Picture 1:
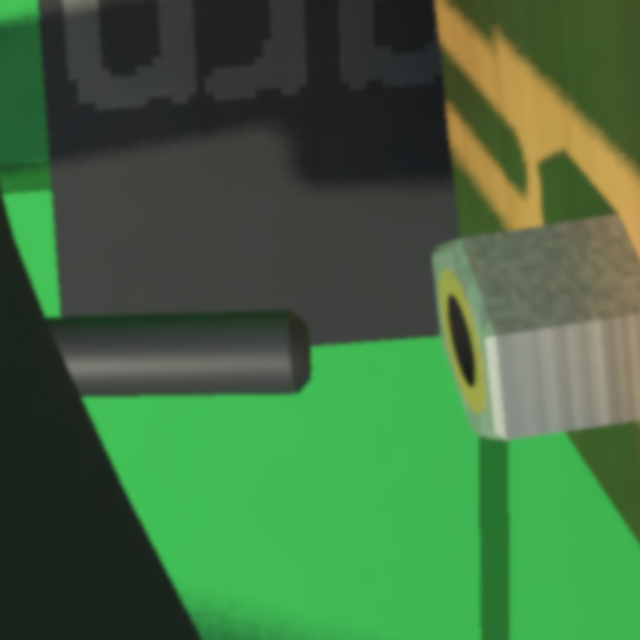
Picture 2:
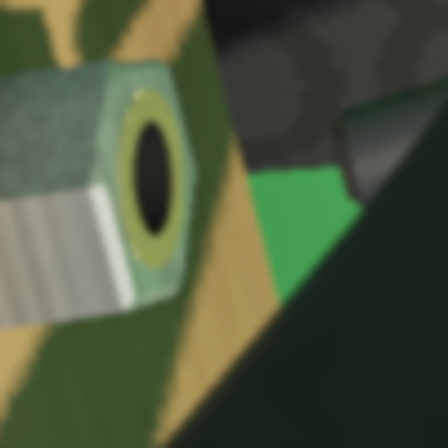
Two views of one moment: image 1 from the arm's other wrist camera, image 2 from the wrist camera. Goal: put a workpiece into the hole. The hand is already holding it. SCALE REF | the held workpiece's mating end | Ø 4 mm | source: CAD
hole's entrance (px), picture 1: x=462, y=340
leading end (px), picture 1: x=307, y=351
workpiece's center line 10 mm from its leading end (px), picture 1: x=107, y=355
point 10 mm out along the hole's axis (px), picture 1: x=258, y=371
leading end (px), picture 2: x=339, y=164
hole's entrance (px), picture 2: x=152, y=177
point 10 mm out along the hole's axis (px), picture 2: x=396, y=140
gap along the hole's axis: 7.5 mm
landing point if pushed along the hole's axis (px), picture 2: x=156, y=192
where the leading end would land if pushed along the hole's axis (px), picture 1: x=460, y=327

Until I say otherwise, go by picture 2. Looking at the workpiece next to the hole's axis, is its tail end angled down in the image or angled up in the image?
up

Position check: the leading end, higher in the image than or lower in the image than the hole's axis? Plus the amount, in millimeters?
0.6 mm lower

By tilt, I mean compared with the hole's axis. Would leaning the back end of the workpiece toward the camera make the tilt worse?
No

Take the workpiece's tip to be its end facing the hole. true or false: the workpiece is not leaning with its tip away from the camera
true

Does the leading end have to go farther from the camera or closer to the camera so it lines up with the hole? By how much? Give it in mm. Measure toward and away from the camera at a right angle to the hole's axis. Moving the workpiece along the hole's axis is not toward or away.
0.3 mm closer

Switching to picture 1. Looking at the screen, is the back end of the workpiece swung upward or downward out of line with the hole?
upward

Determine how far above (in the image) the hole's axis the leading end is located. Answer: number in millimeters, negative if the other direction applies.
0.6
